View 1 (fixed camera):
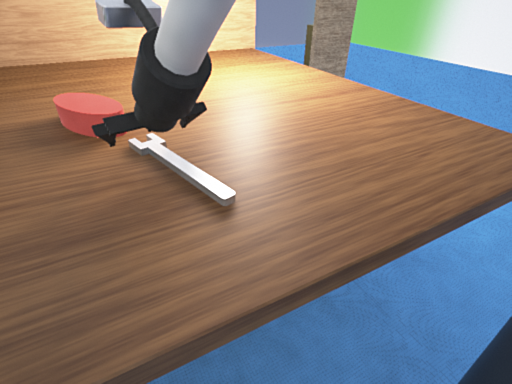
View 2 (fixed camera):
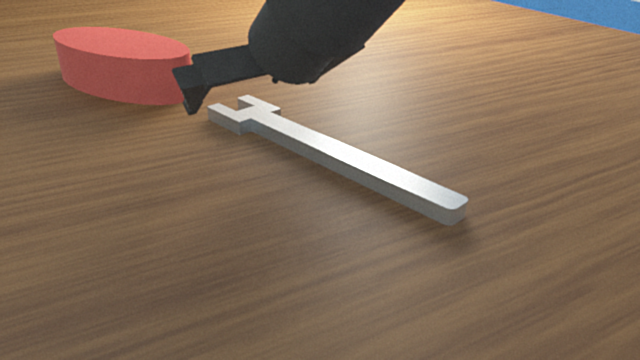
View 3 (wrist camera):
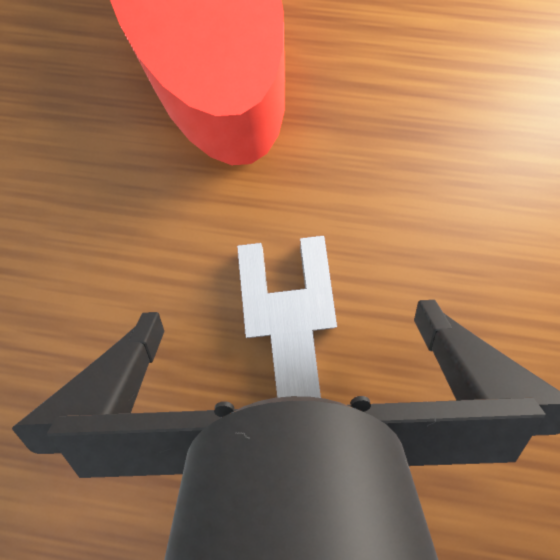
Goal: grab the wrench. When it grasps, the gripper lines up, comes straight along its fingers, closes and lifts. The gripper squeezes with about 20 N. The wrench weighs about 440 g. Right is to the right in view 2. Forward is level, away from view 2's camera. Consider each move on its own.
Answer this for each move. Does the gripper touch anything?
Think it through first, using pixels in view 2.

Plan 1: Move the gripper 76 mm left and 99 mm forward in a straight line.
Path of the gripper's tip: (253, 92) to (185, 56)
Height above the table: 29 mm to 29 mm
After 98 mm, a finger hits the oval block at (140, 68).
Answer: Yes

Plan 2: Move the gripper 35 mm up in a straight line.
Path of the gripper's tip: (253, 92) to (251, 47)
Height above the table: 29 mm to 64 mm
Nothing is in the way.
Answer: No
